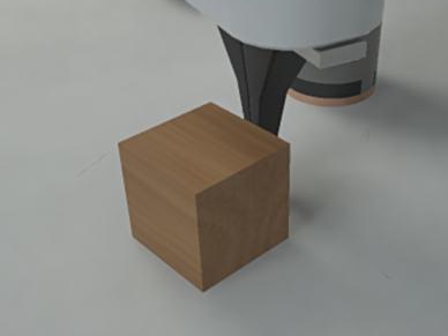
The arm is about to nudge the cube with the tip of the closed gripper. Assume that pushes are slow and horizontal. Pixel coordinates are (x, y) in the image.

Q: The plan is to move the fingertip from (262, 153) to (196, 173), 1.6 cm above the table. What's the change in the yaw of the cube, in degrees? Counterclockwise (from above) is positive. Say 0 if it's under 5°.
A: 26
